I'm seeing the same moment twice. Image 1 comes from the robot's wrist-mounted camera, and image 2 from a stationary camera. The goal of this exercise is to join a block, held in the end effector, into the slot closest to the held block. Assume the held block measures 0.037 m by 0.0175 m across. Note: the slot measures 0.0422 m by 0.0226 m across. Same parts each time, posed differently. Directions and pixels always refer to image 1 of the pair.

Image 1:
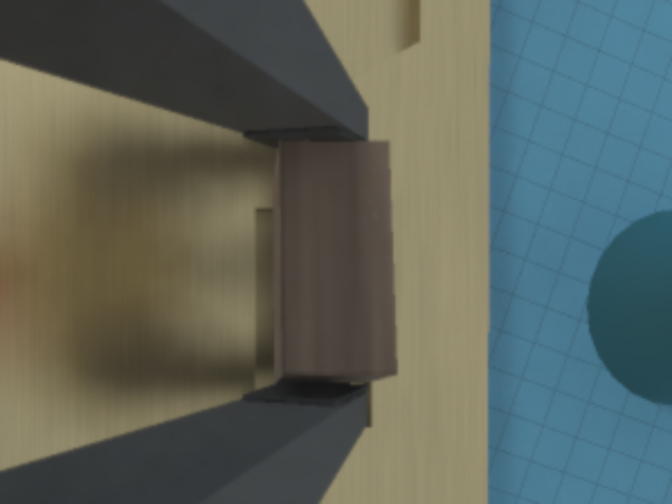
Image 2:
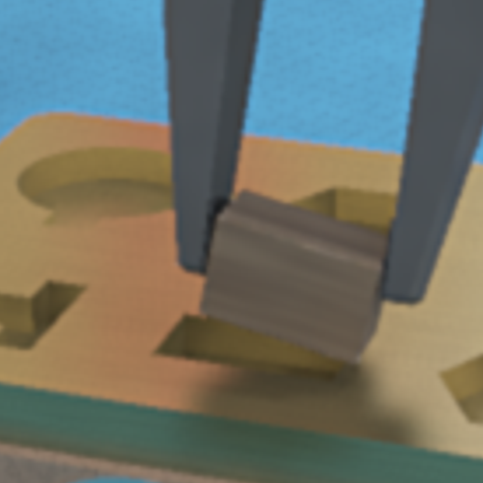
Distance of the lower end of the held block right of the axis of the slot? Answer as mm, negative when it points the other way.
1
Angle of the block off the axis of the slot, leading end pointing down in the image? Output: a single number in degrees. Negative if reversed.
11
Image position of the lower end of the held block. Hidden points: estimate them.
(321, 280)
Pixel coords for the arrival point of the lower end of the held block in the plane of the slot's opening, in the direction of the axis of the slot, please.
(317, 279)

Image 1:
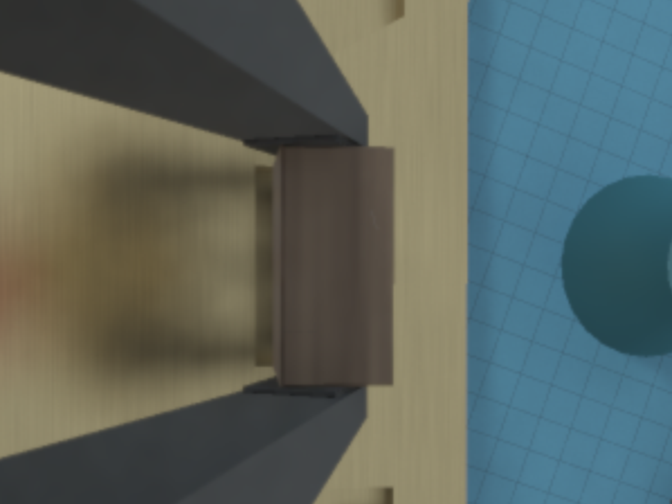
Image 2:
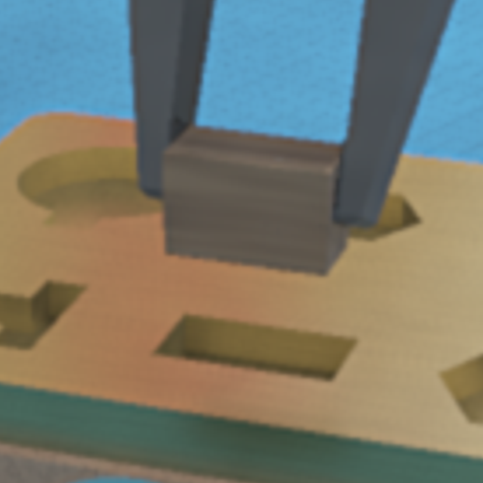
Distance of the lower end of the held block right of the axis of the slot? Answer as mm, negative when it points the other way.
0
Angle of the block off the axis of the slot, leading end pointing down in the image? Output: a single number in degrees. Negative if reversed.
0
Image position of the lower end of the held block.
(321, 266)
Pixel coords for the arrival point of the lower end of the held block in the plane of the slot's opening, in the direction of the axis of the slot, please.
(309, 266)
